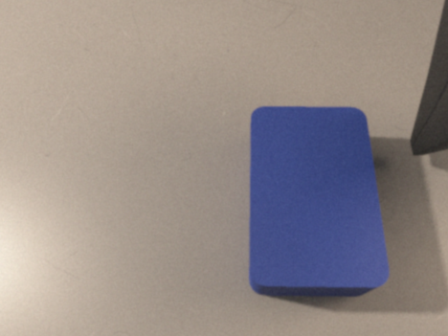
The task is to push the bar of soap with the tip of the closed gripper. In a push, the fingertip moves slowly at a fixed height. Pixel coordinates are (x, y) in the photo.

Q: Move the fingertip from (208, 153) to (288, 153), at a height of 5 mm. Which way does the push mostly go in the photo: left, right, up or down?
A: right

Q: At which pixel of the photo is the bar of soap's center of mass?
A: (308, 198)

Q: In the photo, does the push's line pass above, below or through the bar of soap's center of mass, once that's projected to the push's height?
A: Above it

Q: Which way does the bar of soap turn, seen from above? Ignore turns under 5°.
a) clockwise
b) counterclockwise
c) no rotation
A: a
